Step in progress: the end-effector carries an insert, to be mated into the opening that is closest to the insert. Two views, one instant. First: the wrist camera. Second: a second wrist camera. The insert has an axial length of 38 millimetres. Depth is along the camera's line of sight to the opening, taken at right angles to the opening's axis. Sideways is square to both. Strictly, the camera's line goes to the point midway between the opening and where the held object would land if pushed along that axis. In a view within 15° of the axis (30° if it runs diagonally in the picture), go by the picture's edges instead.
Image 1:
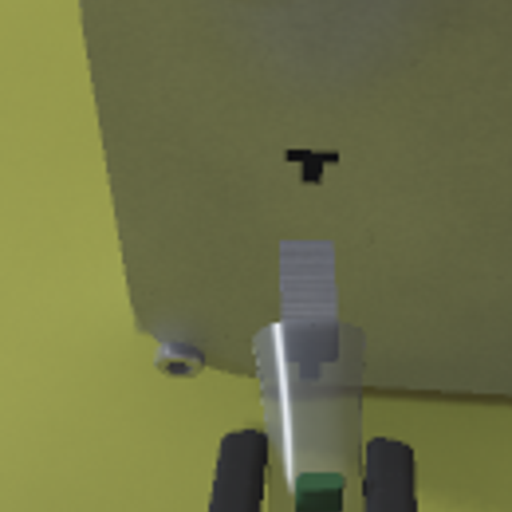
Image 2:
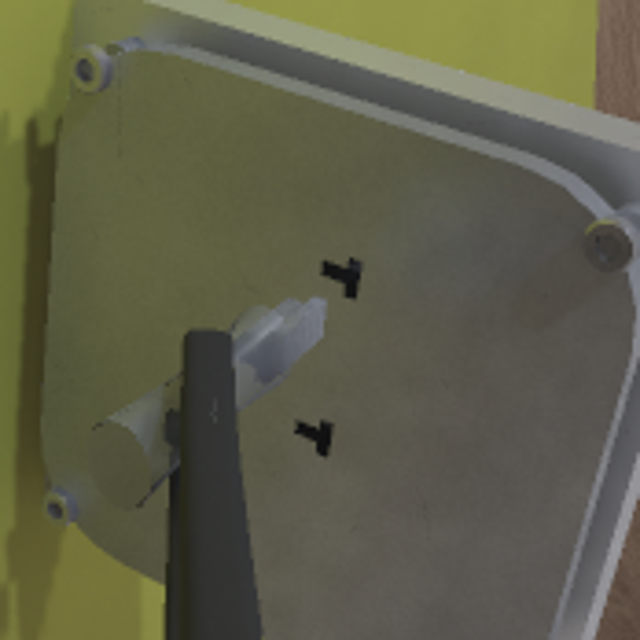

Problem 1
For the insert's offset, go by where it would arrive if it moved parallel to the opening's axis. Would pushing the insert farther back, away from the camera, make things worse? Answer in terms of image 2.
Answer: No
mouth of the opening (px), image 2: [340, 274]
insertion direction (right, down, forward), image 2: [0.52, -0.33, 0.78]
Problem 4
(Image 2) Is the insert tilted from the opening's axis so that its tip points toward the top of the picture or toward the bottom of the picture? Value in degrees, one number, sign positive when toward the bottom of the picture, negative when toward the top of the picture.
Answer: -3
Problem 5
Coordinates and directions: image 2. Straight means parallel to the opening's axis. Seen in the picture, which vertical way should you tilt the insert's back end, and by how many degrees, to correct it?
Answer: Up, 3°
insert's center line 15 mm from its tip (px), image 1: [311, 386]
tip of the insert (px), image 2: [306, 311]
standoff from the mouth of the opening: 12.1 mm
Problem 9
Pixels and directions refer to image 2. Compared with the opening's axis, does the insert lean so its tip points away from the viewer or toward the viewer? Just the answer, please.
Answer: toward
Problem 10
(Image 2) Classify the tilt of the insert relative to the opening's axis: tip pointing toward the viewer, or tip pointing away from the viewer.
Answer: toward
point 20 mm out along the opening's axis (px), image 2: [260, 328]
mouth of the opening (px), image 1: [311, 167]
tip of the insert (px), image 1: [305, 254]
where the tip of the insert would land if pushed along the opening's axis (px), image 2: [353, 279]
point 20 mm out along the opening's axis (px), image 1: [300, 331]
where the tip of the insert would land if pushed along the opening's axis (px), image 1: [312, 156]
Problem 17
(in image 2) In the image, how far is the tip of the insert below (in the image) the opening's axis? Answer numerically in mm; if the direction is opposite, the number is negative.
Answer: 1.4
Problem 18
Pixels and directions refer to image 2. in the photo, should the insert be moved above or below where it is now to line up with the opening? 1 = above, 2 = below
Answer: 1
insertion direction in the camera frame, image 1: [0.05, -0.91, 0.40]
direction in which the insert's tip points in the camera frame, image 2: [0.54, -0.42, 0.73]
